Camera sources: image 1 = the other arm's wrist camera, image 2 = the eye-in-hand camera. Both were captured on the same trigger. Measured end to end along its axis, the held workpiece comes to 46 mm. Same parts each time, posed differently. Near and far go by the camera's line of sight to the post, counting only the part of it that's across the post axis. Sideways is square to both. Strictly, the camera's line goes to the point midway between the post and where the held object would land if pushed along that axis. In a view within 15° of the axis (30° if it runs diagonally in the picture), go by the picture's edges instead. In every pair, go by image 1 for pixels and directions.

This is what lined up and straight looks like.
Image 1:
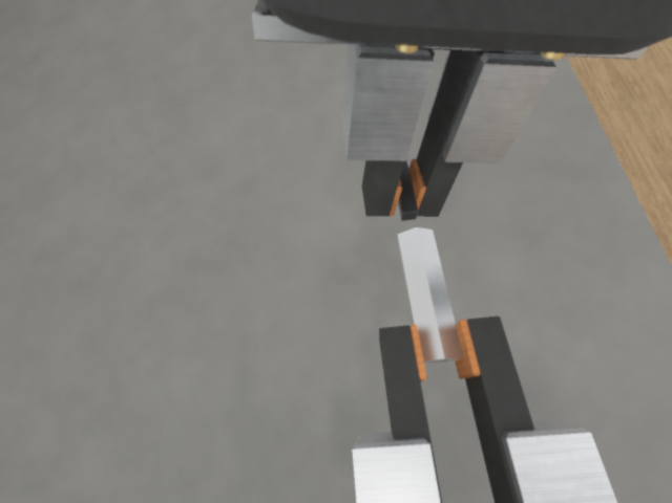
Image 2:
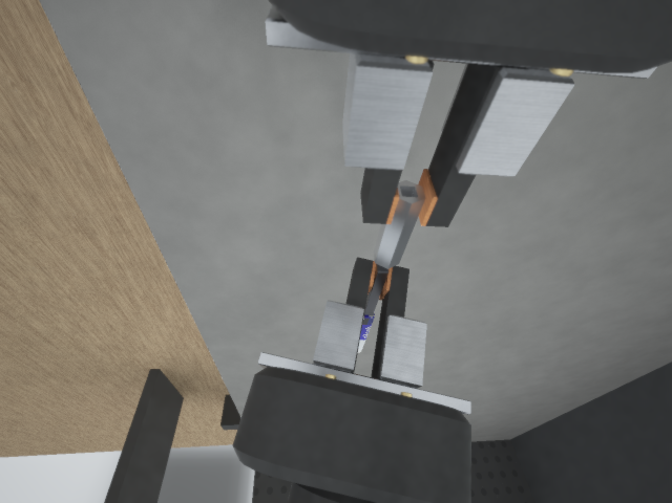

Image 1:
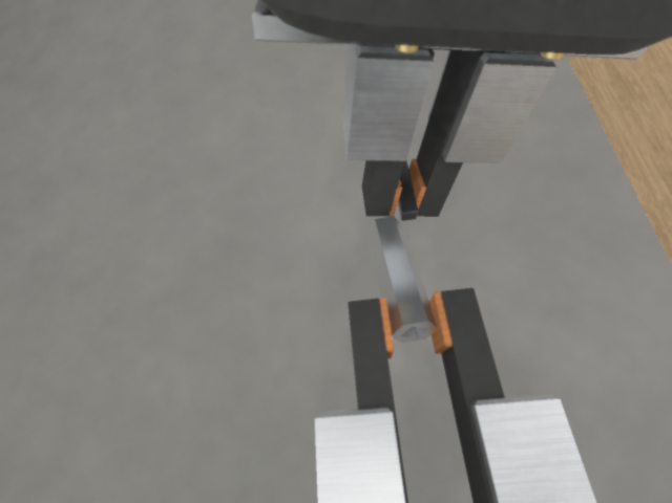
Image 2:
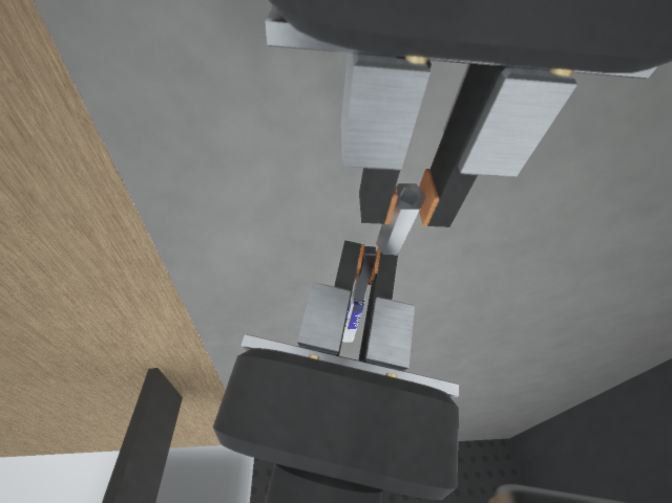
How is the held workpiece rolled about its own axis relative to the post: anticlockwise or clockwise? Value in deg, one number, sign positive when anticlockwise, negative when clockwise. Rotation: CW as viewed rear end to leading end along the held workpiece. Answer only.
-30
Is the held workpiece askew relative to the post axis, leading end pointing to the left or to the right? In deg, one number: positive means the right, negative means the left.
-6
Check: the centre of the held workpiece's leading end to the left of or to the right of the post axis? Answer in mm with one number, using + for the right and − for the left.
-11

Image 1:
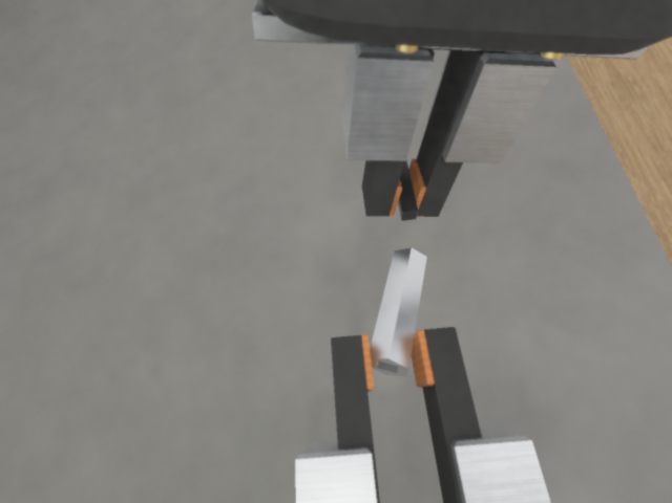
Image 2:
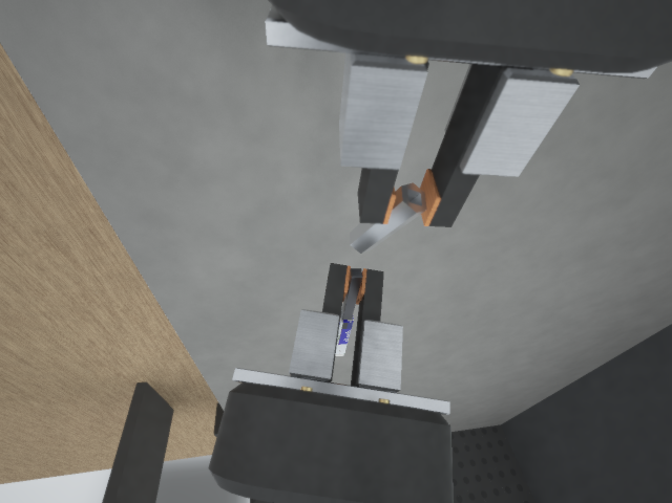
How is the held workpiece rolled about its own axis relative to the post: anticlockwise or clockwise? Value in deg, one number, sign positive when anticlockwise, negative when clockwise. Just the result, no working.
-2
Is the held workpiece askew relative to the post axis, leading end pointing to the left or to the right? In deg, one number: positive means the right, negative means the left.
17
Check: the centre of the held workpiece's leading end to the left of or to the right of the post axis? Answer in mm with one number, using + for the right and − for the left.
-3

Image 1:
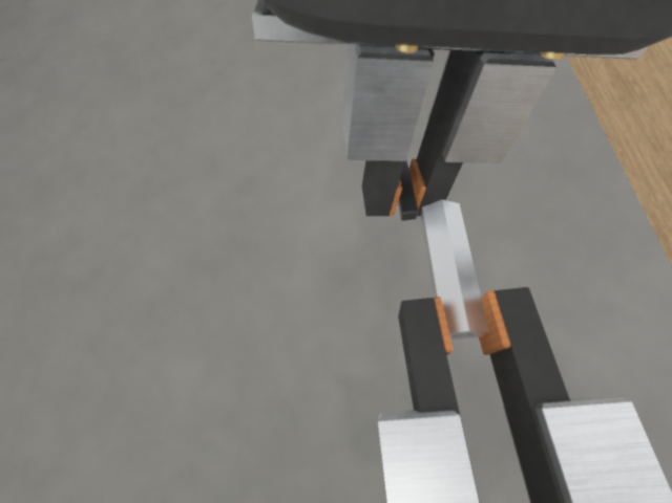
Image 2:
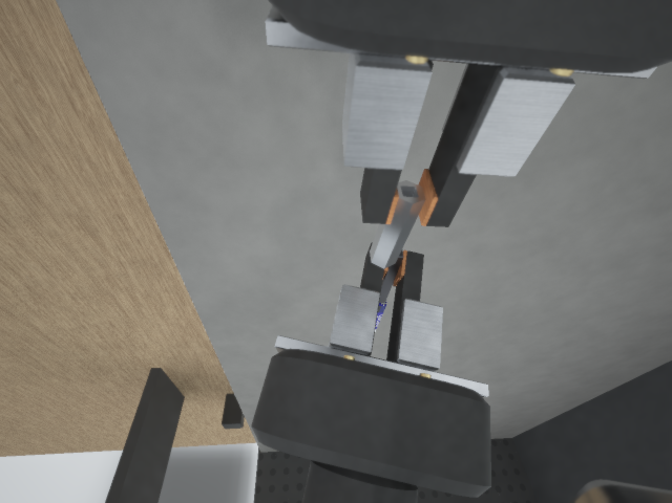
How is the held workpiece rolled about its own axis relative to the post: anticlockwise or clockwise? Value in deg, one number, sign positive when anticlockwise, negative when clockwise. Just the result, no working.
2
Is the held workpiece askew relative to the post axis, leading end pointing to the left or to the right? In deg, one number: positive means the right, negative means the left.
3
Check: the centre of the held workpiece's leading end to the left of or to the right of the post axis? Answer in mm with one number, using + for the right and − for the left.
11

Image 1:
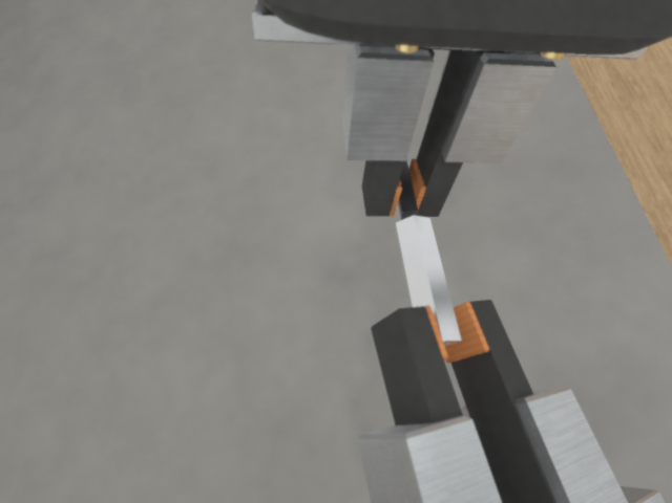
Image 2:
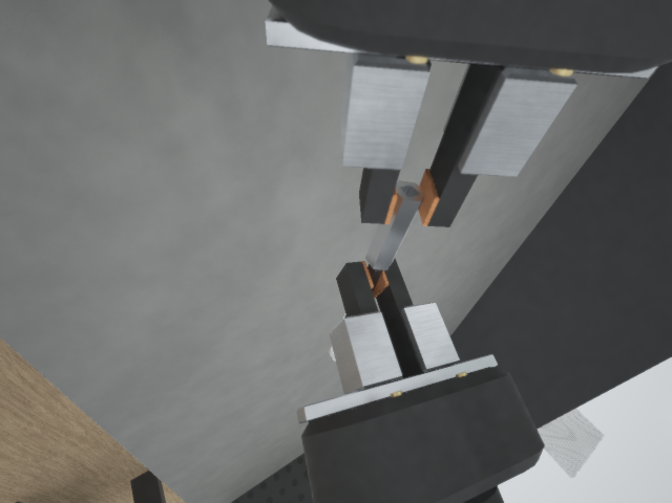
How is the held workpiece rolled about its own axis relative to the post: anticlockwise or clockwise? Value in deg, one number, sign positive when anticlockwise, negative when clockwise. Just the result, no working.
0
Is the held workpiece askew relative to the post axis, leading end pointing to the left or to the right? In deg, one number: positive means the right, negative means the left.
-1
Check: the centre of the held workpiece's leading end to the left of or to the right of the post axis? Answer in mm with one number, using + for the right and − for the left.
0

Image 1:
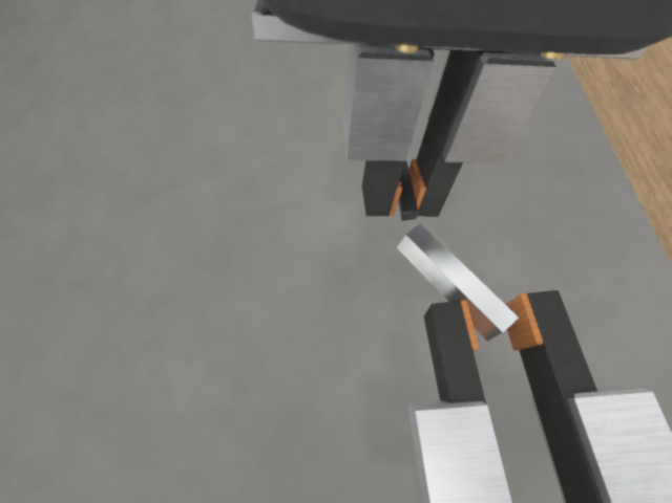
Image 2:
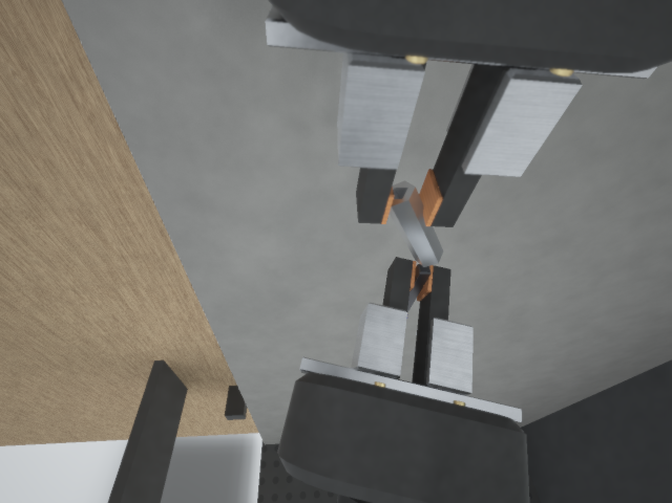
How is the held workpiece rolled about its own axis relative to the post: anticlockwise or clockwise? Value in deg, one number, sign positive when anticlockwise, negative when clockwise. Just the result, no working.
-31
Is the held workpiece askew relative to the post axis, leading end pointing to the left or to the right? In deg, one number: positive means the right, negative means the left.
-32
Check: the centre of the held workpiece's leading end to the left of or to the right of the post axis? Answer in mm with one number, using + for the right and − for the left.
-1
